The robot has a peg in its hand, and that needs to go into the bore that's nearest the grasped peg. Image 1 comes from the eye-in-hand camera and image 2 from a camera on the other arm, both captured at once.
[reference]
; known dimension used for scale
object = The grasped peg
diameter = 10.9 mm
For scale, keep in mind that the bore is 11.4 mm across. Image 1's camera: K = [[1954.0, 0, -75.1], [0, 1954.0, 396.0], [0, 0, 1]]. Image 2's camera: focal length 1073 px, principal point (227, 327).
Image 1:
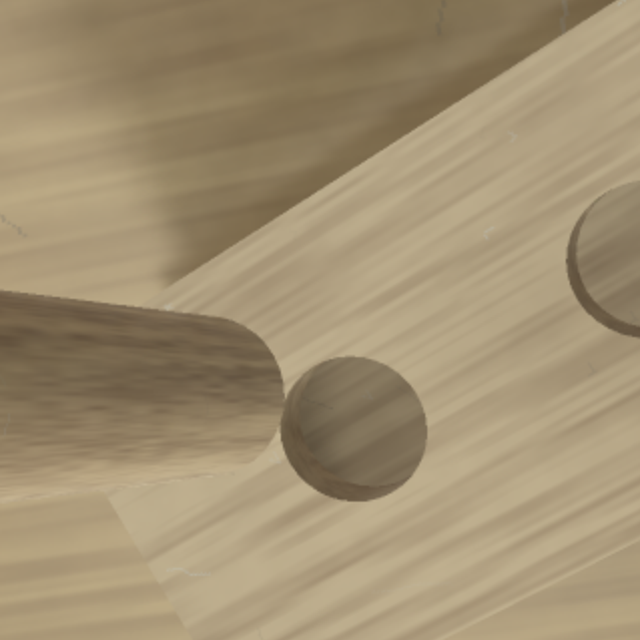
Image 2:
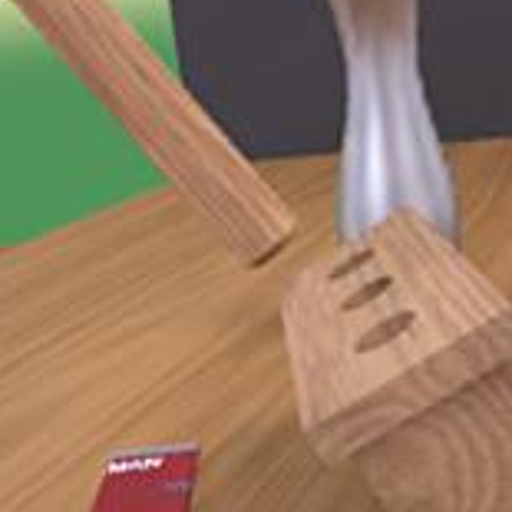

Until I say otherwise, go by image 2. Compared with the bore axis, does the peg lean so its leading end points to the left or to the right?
Right
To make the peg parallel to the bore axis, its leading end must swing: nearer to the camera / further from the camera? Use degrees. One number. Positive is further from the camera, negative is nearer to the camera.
+4
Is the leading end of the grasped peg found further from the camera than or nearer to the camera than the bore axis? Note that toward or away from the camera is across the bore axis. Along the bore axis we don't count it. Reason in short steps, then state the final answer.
Image 2: leading end at (276, 251), bore at (384, 331)
Image 1: leading end at (212, 396), bore at (352, 429)
Let g be the gap along the axis, d the offset away from image 2's camera, and s the offset to the right in image 2
s ≈ -7.4 mm
In image 2 it looks 19.6 mm out along the axis: 0.95 g + 0.3 d + 0.01 s = 19.6
In image 1 it looks 6.1 mm out along the axis: 0.27 g - 0.96 d + 0.06 s = 6.1
Solving: g = 21.0 mm, d = -0.9 mm
Final answer: Nearer
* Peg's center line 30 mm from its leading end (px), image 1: (47, 396)
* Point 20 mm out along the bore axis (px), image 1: (288, 476)
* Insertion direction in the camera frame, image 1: [0.42, -0.15, 0.90]
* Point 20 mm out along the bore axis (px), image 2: (318, 229)
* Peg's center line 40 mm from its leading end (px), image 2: (105, 52)
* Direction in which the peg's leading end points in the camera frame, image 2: [0.66, 0.74, 0.14]
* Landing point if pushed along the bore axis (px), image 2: (346, 357)
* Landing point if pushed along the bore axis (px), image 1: (288, 357)
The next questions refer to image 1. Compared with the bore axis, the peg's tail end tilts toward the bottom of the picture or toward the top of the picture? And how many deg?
Up, 8 deg
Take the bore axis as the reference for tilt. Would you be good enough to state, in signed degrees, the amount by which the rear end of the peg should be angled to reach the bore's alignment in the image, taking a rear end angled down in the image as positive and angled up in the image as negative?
+8°
